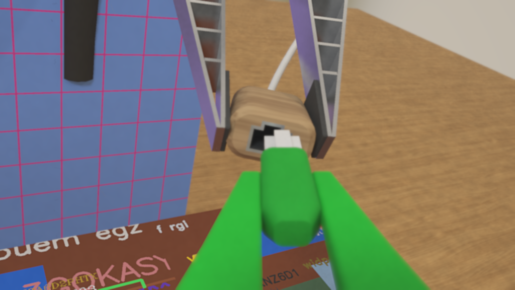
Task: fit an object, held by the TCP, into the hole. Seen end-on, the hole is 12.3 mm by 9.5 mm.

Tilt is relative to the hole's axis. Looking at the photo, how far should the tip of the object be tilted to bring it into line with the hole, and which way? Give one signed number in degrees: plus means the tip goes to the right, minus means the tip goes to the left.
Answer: -2°
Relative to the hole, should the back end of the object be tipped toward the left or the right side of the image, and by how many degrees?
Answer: Toward the right side, 2 degrees
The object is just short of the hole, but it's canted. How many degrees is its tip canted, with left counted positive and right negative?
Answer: -2°
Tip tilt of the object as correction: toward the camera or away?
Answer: As correction, the tip should be tilted 2° away from the camera.
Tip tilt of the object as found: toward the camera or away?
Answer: As found, the tip is tilted 2° toward the camera.
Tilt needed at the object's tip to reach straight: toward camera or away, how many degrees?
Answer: Away, 2°
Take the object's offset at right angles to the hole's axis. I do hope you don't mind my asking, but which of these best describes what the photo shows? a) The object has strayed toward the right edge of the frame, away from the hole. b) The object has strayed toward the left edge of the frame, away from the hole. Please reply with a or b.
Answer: a
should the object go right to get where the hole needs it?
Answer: no
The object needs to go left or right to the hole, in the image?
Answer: Left
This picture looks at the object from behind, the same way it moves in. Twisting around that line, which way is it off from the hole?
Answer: Counterclockwise.
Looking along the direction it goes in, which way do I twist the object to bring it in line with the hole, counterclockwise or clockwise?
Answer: Twist it 13° clockwise.
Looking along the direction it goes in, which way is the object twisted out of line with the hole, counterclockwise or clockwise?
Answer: It's twisted 13° counterclockwise out of line.
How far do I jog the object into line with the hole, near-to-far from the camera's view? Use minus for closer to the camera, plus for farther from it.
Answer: -0.9 mm
